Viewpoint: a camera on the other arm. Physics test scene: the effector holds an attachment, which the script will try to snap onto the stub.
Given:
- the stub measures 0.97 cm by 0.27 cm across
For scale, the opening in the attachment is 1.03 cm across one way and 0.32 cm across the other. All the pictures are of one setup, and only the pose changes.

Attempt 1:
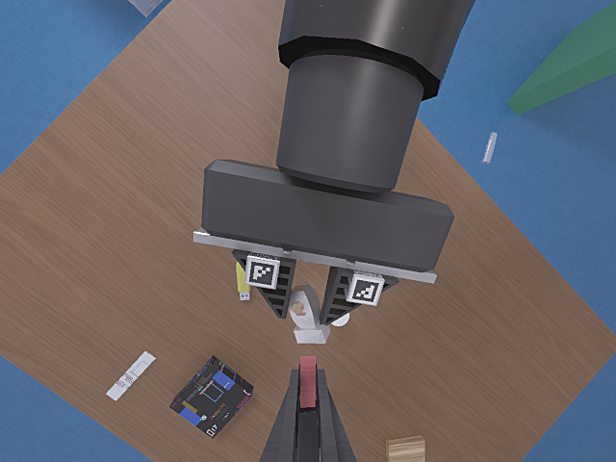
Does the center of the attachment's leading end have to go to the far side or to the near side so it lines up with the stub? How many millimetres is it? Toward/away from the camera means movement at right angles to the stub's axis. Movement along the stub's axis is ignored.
4.9 mm to the near side

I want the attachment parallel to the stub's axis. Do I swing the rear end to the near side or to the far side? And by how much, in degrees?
0 degrees

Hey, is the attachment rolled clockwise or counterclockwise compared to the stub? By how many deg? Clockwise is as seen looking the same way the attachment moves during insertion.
24 degrees clockwise

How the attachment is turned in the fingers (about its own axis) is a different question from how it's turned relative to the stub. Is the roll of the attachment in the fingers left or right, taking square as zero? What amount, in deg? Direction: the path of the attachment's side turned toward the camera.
24 degrees left

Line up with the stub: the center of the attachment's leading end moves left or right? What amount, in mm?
3.7 mm left

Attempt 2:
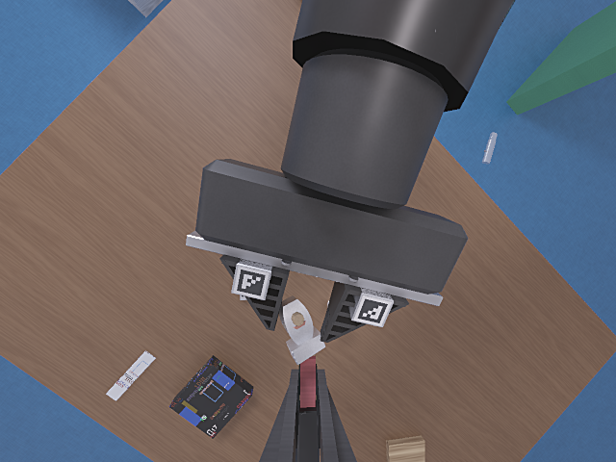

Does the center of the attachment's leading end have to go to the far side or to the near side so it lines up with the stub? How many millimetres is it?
4.2 mm to the far side

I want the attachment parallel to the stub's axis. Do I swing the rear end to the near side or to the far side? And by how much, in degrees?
1 degree to the near side

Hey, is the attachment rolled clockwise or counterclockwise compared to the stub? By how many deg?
22 degrees counterclockwise

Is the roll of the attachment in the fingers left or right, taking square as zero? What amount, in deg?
21 degrees right

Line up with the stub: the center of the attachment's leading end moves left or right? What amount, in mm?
0.2 mm left

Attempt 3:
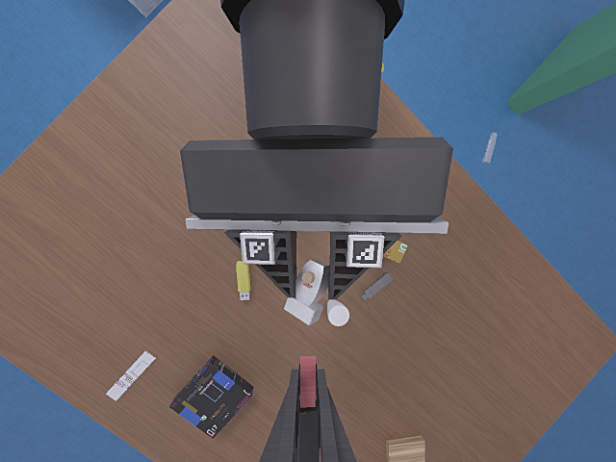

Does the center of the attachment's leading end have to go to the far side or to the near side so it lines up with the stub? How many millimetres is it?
0.1 mm to the far side

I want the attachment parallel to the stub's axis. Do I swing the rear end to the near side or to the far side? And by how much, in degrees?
2 degrees to the near side

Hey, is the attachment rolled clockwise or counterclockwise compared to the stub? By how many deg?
33 degrees clockwise

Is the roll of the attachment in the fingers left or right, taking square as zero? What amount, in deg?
26 degrees left

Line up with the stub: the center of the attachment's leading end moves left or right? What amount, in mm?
4.4 mm right

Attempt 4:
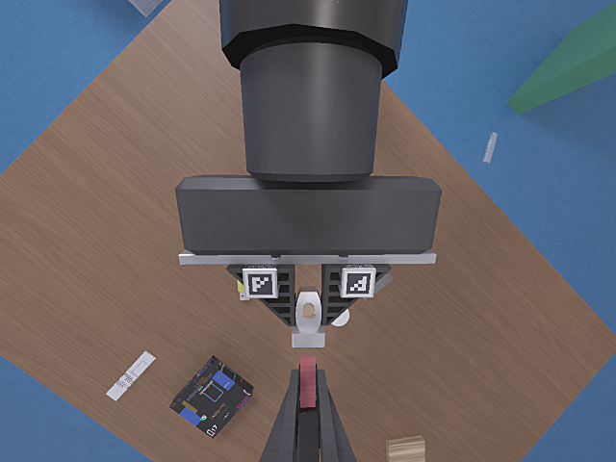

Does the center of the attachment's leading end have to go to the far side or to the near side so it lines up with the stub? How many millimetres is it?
0.0 mm

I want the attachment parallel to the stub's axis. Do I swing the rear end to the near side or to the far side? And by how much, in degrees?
0 degrees

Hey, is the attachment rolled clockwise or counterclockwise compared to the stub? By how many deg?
0 degrees

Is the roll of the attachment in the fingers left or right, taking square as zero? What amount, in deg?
0 degrees

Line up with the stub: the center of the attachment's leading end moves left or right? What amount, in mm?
0.0 mm

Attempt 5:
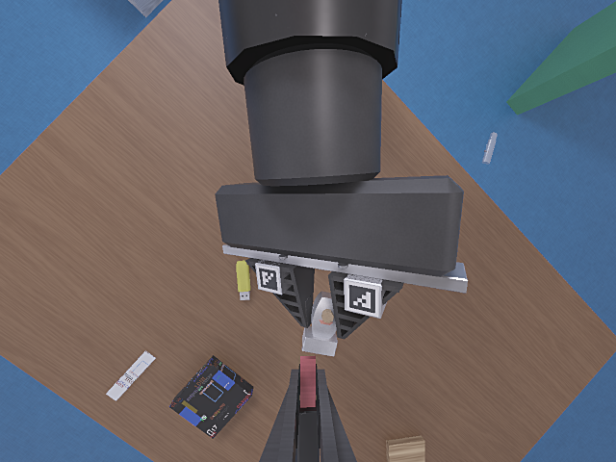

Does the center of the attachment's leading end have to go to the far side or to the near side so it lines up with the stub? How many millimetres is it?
2.5 mm to the far side

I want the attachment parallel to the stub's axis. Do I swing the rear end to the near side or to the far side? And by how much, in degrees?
1 degree to the near side

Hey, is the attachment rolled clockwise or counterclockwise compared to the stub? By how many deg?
1 degree clockwise

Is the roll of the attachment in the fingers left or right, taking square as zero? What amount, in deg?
30 degrees right

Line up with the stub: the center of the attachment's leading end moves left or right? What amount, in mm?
5.8 mm left

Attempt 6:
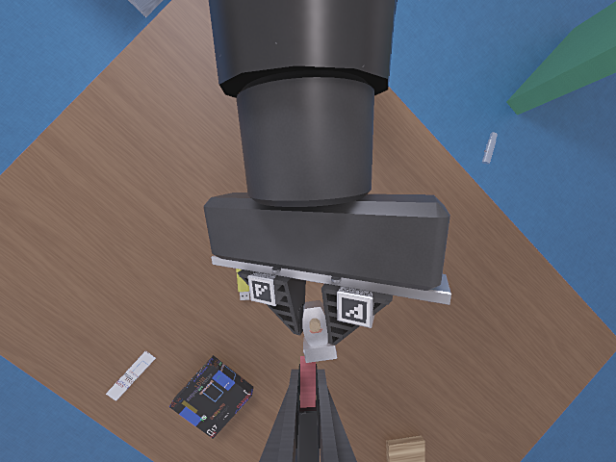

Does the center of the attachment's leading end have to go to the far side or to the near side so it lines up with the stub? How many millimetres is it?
1.1 mm to the near side

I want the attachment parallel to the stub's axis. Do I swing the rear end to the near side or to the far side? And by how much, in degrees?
1 degree to the far side

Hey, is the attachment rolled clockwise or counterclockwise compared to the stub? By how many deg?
2 degrees clockwise

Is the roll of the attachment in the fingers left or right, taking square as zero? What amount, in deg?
23 degrees right

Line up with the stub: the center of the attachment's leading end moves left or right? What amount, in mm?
8.1 mm left

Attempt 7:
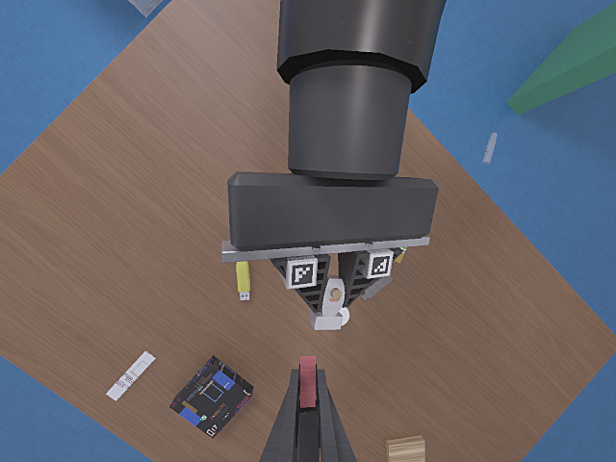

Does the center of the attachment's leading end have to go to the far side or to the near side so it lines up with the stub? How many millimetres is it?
15.4 mm to the near side

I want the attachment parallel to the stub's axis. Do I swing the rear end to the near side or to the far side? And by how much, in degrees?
5 degrees to the near side

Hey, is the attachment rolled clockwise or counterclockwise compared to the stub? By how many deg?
17 degrees counterclockwise

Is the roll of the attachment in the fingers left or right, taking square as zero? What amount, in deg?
0 degrees

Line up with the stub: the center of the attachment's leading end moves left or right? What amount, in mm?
10.3 mm left

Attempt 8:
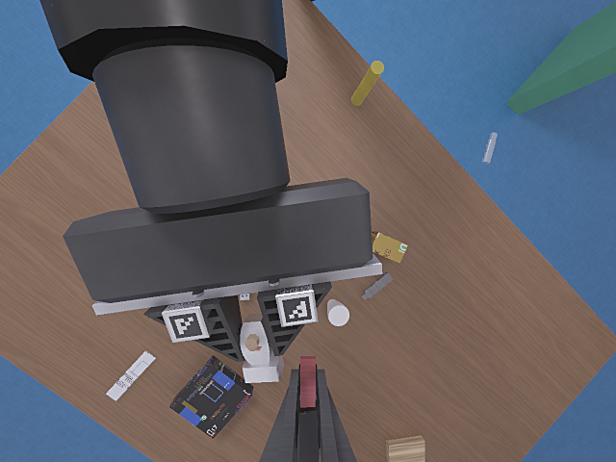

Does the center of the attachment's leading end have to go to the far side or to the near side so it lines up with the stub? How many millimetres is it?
13.6 mm to the far side

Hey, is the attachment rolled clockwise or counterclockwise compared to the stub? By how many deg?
7 degrees clockwise

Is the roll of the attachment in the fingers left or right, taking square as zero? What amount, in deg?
7 degrees left

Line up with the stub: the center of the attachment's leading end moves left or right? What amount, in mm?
25.3 mm right
